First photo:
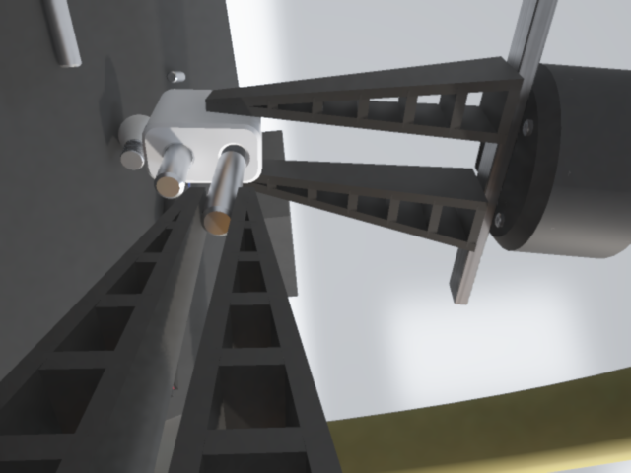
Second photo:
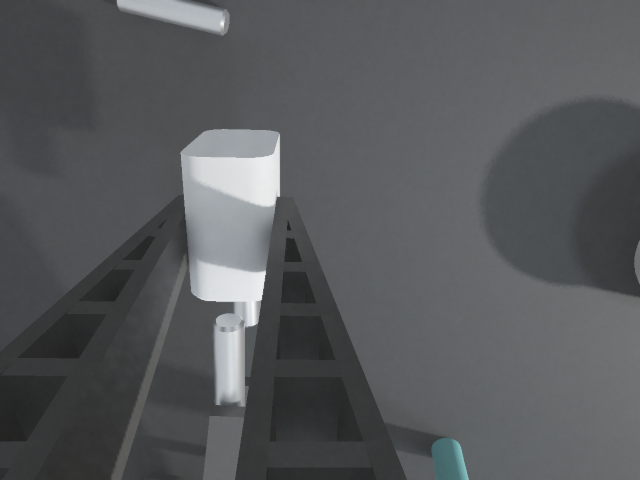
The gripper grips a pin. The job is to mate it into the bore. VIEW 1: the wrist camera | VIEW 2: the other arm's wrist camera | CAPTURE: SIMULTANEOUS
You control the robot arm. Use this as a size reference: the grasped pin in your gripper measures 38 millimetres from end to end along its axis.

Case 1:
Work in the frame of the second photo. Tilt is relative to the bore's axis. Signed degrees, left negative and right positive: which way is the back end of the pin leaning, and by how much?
-2°

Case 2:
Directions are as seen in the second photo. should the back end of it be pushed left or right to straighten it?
right

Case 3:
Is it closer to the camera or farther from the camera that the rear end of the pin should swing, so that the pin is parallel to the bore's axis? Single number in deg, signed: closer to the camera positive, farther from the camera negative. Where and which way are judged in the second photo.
3

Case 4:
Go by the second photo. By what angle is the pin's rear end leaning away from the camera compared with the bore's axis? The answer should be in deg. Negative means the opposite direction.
3
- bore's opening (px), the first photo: [234, 157]
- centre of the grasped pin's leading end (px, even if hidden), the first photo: [232, 163]
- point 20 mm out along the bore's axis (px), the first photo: [231, 185]
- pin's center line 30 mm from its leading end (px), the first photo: [221, 207]
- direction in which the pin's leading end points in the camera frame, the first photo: [-0.05, -0.52, 0.85]
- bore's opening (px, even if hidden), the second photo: [237, 287]
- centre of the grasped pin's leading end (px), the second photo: [228, 320]
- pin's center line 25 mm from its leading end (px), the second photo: [229, 392]
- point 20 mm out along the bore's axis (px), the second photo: [240, 351]
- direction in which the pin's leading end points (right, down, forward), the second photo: [0.06, -0.91, -0.41]
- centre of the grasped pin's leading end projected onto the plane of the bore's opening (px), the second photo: [227, 286]
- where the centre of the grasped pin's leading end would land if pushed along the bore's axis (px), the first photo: [233, 149]
